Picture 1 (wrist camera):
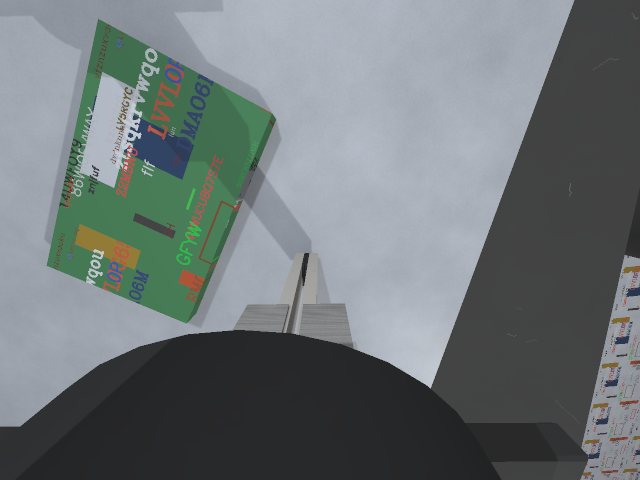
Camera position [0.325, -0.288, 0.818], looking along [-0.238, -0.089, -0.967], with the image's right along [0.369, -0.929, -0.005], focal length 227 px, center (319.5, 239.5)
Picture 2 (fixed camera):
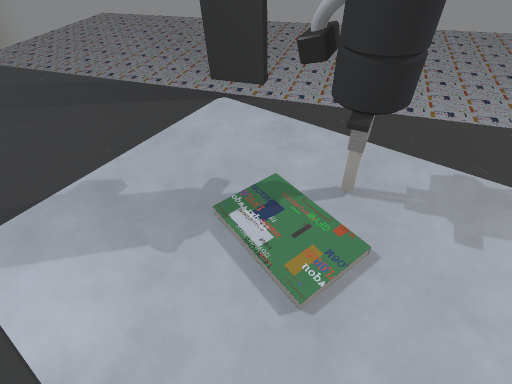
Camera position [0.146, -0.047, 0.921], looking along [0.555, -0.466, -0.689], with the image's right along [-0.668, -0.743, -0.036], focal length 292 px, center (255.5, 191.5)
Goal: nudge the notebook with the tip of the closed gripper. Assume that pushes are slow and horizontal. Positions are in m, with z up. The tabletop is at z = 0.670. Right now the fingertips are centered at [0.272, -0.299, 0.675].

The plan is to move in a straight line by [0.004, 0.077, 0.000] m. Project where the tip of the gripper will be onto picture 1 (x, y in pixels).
[195, 214]

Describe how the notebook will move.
It slides along with almost no turn.
